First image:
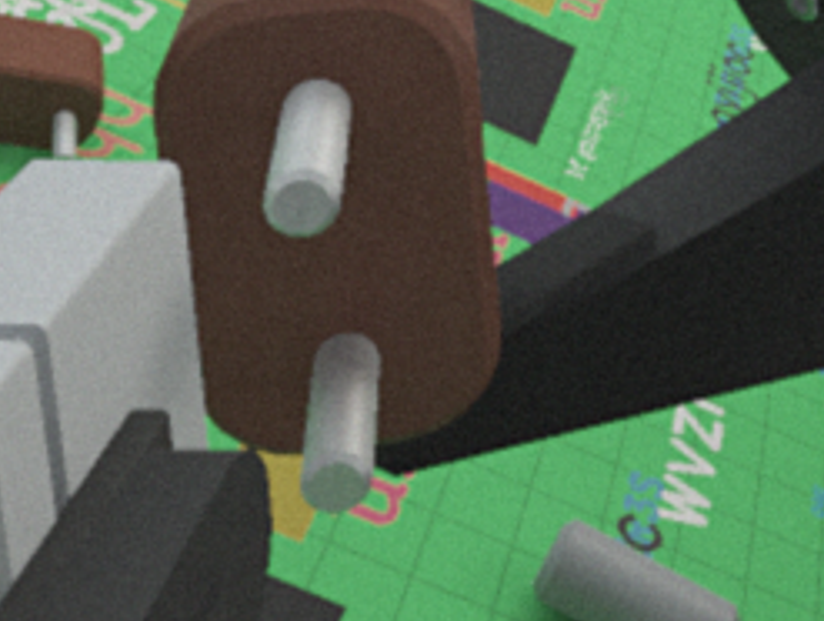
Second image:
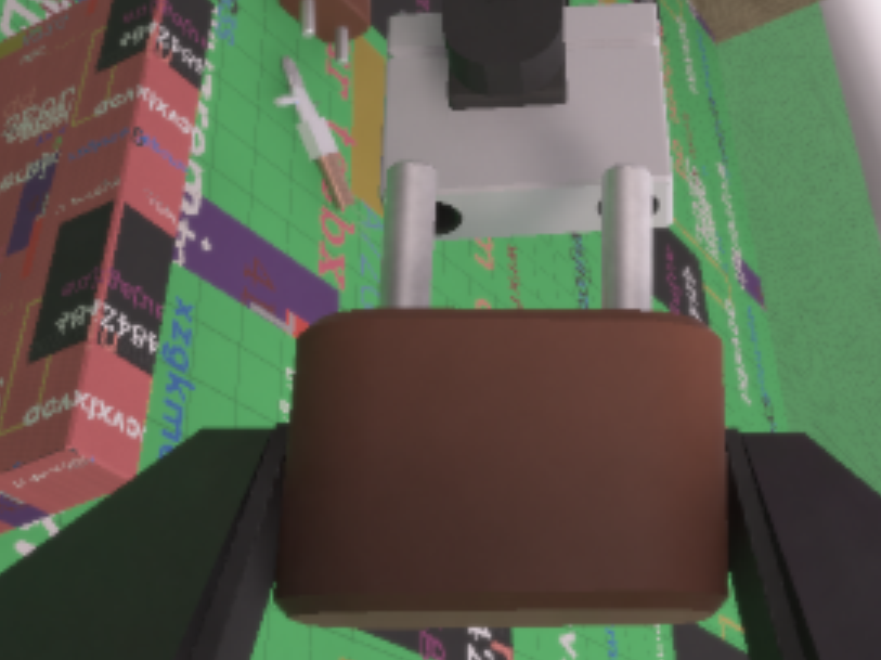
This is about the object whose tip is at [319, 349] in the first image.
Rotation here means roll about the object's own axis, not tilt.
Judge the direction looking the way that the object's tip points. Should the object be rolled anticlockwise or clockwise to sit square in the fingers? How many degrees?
clockwise, 3°
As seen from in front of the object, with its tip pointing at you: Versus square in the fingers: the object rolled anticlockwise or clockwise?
clockwise
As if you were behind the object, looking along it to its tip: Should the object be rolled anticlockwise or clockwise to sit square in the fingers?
clockwise
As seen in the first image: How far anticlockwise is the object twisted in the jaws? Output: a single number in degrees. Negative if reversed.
-3
